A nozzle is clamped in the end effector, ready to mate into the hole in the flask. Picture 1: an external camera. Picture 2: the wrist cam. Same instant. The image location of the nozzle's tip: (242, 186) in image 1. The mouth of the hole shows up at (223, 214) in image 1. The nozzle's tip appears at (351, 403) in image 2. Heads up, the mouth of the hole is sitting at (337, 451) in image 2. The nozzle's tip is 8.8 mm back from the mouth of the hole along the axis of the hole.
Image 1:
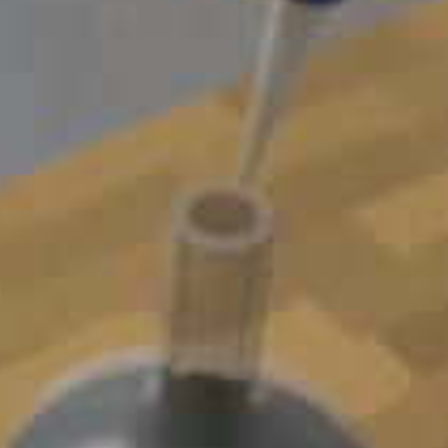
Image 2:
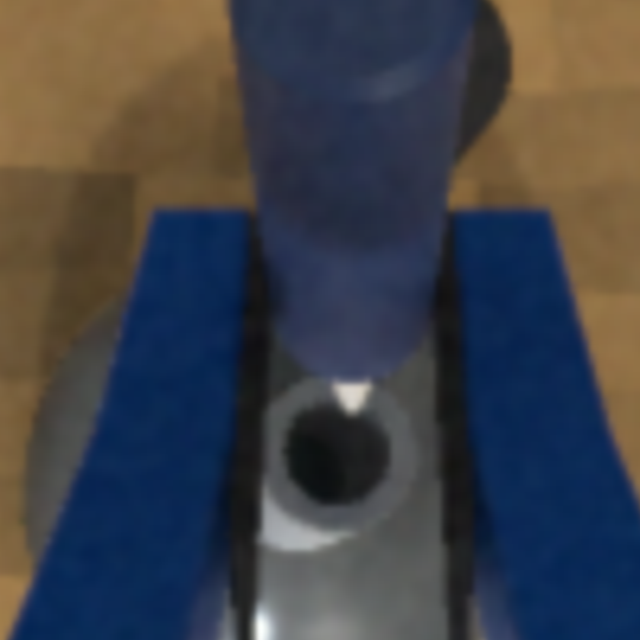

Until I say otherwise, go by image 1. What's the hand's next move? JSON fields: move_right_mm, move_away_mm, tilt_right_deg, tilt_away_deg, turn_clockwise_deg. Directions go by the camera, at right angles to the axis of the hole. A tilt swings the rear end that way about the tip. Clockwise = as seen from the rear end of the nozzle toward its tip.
{"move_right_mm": -2.4, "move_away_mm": 3.1, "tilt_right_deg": -8, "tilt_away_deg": -1, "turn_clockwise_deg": 0}
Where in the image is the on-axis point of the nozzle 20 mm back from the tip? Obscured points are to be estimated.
(273, 86)
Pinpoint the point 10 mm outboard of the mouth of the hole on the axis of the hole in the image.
(229, 165)
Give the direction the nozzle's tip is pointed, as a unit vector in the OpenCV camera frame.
[-0.22, 0.65, 0.73]
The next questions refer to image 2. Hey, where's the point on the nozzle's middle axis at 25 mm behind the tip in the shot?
(351, 348)
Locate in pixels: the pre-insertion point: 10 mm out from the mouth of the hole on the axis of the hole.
(349, 442)
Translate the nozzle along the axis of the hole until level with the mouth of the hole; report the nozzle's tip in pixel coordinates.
(340, 413)
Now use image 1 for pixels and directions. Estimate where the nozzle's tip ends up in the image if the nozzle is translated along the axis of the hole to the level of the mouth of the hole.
(237, 229)
